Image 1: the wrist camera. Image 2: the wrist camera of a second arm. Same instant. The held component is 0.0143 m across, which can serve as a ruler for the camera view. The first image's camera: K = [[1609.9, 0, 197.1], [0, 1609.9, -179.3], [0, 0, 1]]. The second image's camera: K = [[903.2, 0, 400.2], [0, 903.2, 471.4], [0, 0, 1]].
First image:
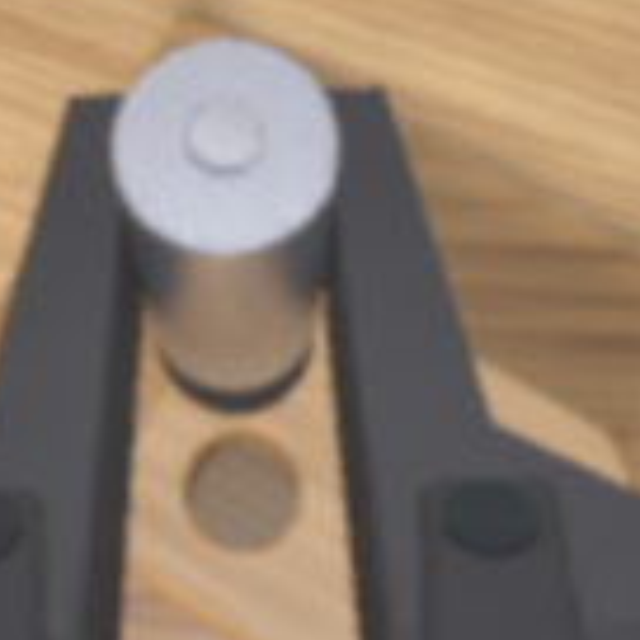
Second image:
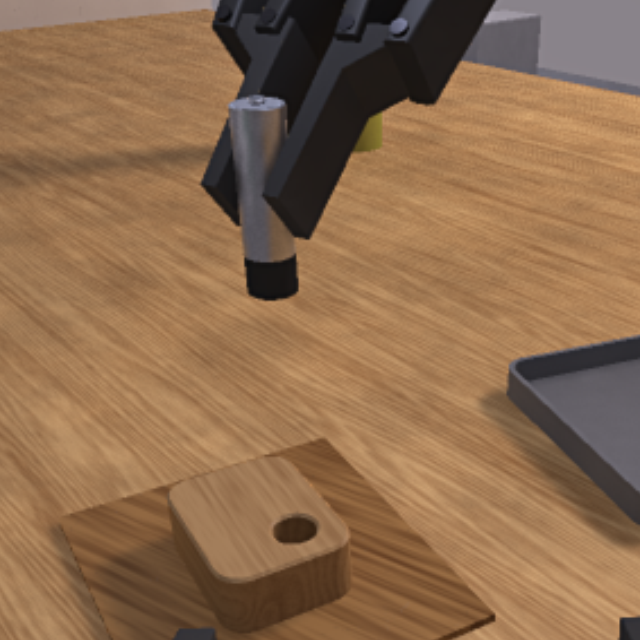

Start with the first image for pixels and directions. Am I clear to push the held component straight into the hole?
Yes. It's lined up and straight, so push it straight in.
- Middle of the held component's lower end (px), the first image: (235, 334)
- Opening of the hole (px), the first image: (243, 484)
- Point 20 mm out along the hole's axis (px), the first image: (241, 458)
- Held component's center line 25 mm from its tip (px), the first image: (231, 254)
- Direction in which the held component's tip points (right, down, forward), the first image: [0.03, 0.52, 0.86]
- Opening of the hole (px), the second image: (294, 528)
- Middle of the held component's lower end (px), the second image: (273, 291)
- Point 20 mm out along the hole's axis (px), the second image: (289, 478)
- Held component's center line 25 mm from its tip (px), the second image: (265, 202)
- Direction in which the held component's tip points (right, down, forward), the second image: [0.00, 0.83, 0.57]
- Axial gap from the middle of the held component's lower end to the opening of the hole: 84.0 mm
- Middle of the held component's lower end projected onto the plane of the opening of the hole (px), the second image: (294, 528)
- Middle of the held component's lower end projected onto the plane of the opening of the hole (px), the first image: (243, 484)
